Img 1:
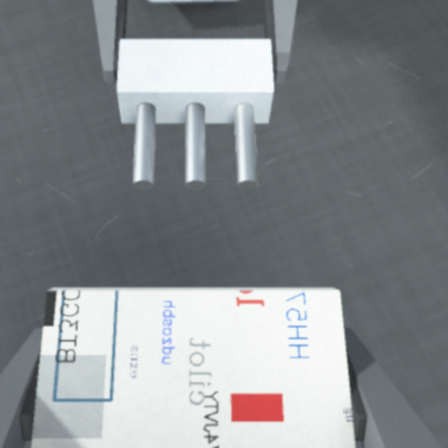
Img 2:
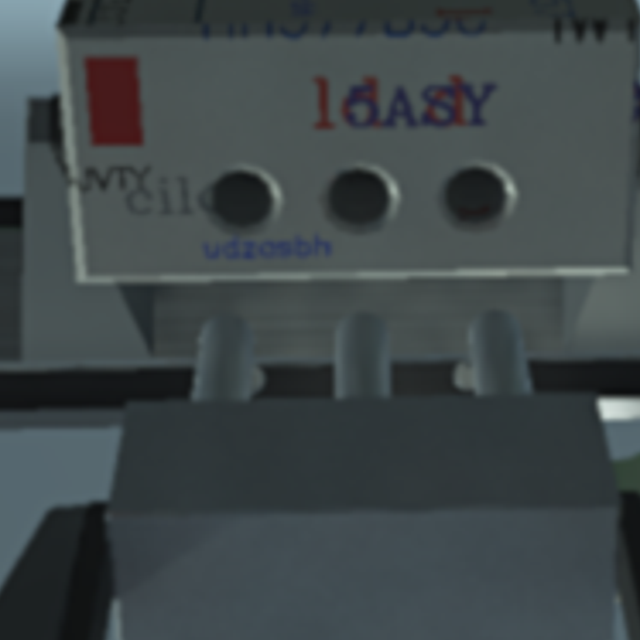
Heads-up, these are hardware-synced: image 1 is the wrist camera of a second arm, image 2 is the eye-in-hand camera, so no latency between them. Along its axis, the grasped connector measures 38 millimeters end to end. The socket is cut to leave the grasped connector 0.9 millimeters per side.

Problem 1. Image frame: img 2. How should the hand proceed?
It's lined up and straight, so guide it straight in.
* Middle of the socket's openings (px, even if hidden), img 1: (195, 303)
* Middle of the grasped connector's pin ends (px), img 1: (195, 185)
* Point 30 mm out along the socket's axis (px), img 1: (195, 181)
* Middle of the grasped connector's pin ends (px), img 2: (361, 334)
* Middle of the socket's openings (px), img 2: (359, 199)
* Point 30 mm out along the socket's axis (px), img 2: (361, 340)
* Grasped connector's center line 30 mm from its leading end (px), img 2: (364, 521)
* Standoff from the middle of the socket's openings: 29 mm
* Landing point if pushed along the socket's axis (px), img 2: (359, 199)
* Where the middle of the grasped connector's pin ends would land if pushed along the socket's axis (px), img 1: (195, 303)
